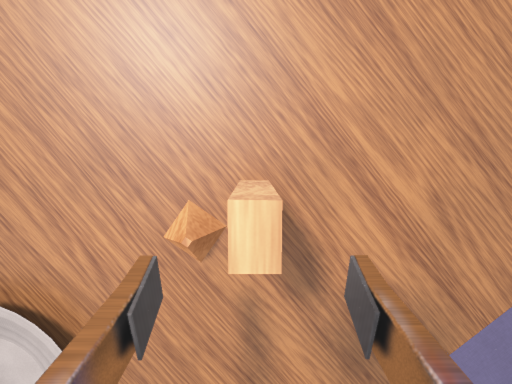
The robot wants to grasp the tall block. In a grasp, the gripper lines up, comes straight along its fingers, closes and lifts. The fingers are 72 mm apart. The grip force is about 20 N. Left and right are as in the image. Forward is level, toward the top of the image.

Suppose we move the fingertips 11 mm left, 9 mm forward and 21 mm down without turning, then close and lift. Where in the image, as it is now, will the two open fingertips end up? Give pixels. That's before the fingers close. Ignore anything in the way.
(148, 240) and (309, 240)

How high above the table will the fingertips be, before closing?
86 mm

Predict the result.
It's held firmly, and lifts cleanly.

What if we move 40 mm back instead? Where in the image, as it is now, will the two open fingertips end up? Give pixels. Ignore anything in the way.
(163, 374) and (344, 373)
